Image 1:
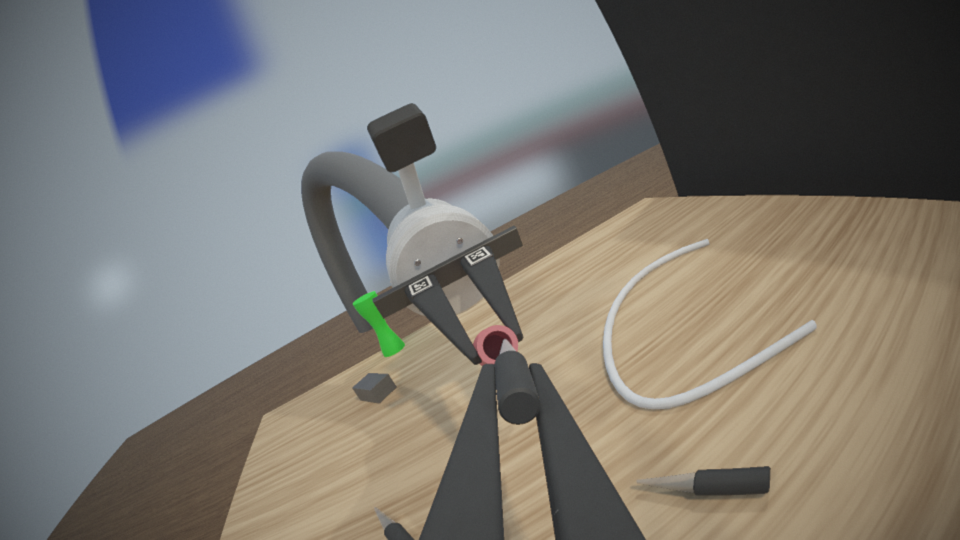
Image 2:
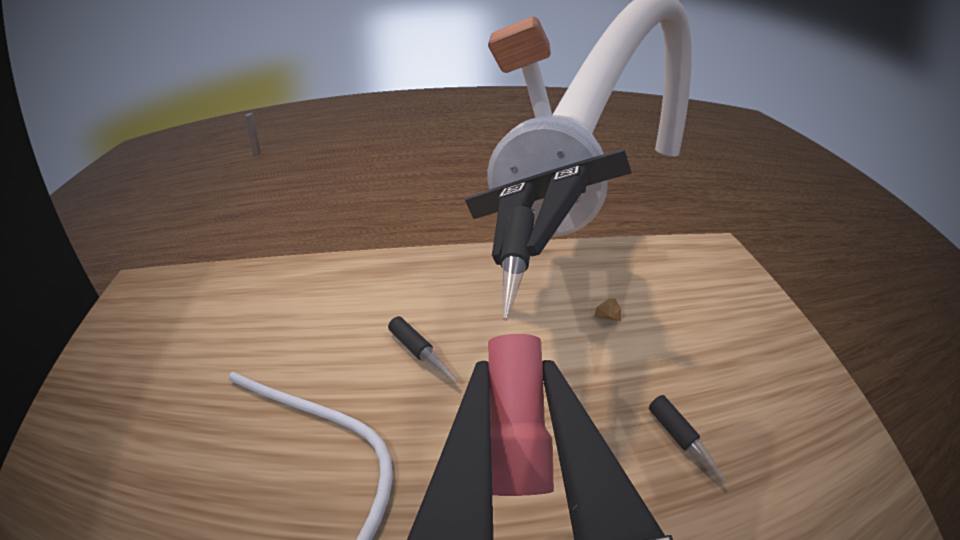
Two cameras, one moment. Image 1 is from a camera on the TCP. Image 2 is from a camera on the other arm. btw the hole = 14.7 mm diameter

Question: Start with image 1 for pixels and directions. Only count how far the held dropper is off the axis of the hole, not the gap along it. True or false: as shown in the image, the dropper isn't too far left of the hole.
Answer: True

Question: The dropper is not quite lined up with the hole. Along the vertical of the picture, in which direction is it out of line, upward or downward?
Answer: Upward

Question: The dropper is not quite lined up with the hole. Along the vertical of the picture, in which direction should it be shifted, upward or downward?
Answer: Downward

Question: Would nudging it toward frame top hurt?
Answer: Yes

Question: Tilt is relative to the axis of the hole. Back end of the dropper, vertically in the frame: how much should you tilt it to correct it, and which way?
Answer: 20.8°, up

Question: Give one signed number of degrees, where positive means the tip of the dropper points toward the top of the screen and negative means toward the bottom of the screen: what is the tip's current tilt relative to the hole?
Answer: 20.8

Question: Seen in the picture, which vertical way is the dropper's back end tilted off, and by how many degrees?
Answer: Down, 20.8°
